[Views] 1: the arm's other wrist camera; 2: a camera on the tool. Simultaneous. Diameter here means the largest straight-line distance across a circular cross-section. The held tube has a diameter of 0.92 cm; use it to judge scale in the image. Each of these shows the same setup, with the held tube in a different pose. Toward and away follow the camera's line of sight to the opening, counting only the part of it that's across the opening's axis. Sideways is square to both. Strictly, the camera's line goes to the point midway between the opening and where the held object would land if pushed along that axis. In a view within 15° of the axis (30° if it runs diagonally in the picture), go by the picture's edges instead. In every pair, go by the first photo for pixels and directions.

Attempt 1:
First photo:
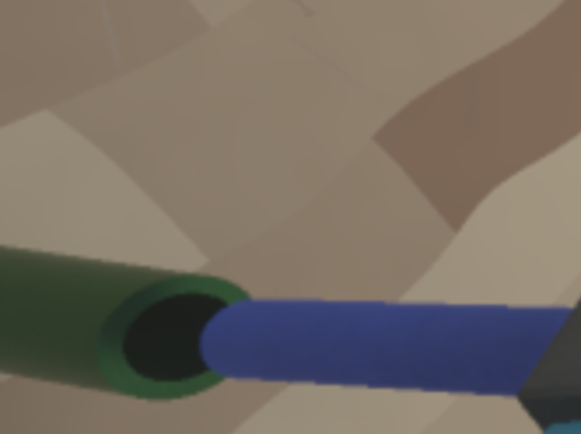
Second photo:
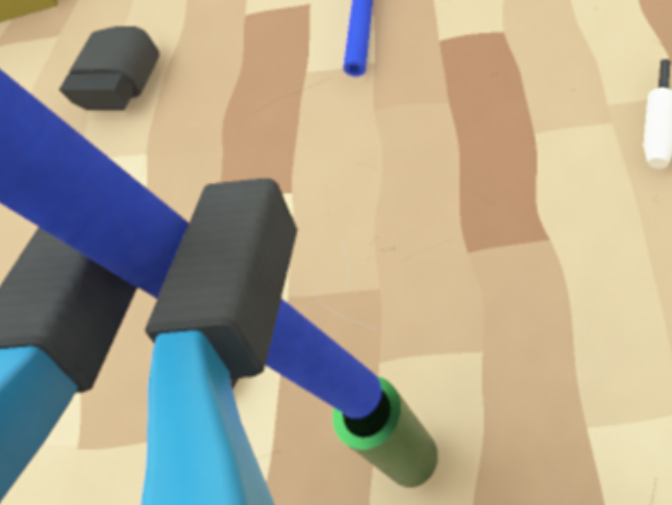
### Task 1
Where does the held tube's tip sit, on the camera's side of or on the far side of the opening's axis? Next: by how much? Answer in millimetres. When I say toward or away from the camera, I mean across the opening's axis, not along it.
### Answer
1.1 mm to the far side
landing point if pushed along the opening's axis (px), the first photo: x=200, y=329

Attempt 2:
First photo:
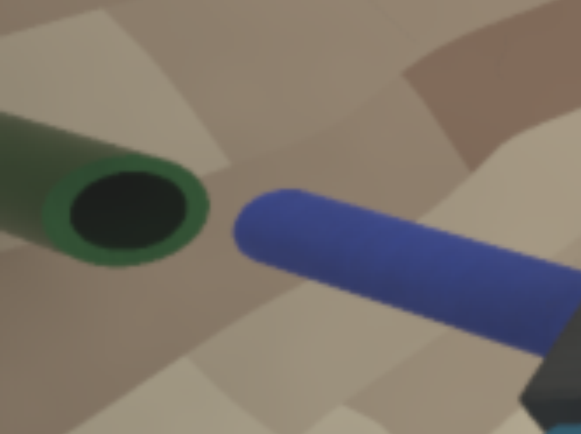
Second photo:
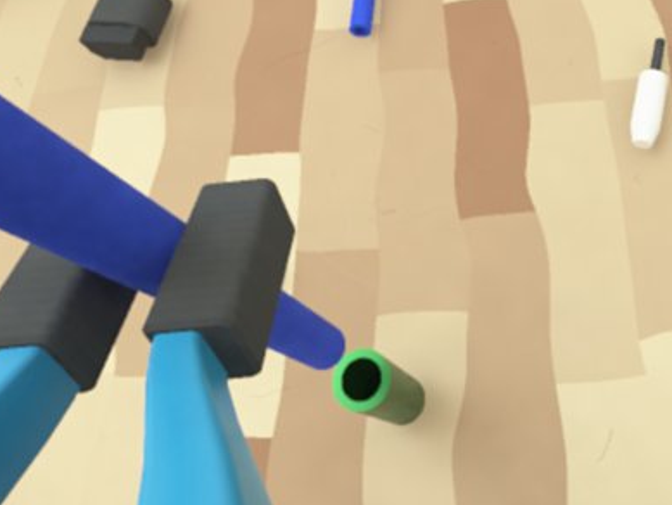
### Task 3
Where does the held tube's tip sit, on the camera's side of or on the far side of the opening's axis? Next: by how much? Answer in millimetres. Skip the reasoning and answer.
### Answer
0.4 mm to the far side
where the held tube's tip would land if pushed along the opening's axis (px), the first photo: x=154, y=186

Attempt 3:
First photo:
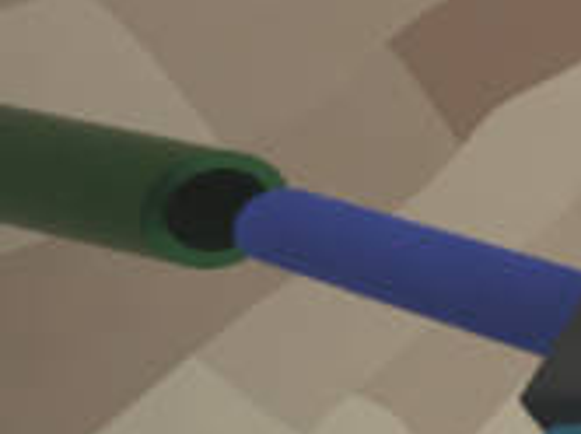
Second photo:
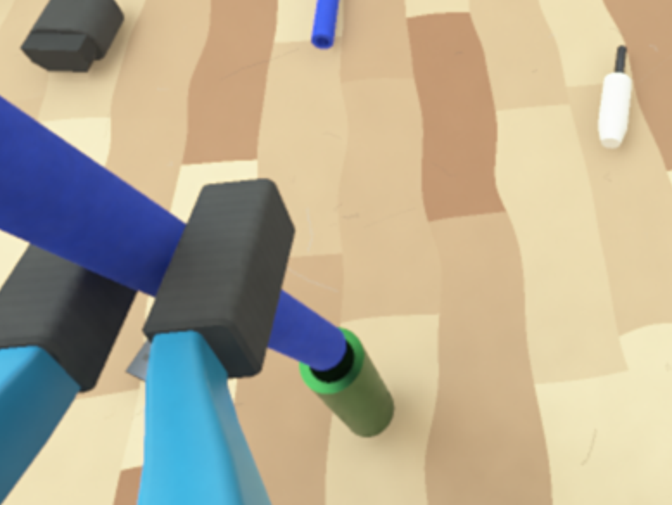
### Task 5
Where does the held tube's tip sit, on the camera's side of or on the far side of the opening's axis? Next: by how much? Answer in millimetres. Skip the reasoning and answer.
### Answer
0.3 mm to the far side
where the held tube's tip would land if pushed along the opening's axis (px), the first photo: x=222, y=212
